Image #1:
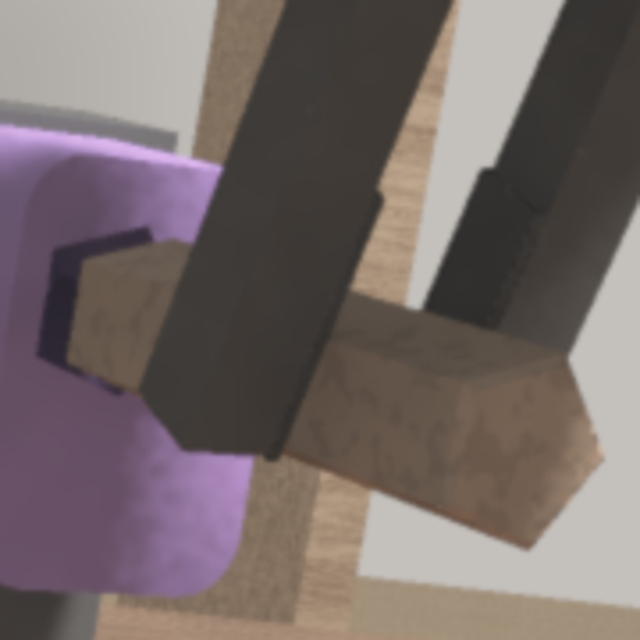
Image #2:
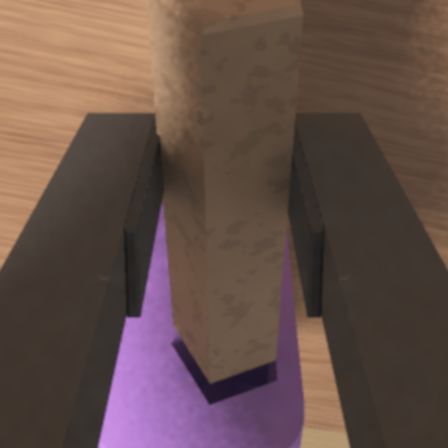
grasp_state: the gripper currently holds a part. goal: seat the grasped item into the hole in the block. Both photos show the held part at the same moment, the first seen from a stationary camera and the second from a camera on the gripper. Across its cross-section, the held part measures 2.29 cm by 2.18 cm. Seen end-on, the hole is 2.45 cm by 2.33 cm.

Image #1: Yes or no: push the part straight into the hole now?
Yes. It's lined up and straight, so slide it straight in.

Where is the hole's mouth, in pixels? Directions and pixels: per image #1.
(109, 309)

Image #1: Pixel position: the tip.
(132, 316)

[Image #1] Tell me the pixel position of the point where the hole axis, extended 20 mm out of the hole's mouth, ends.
(182, 334)

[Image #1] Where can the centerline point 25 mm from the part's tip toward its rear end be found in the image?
(227, 349)

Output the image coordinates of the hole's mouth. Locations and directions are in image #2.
(228, 343)

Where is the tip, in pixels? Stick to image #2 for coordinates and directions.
(228, 328)

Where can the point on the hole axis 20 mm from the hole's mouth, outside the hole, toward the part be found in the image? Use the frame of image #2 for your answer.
(228, 290)

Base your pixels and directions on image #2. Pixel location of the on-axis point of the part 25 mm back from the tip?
(228, 257)

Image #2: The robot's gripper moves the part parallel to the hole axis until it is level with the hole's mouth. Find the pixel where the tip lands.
(228, 344)

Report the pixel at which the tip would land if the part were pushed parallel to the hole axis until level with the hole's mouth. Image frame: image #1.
(109, 308)
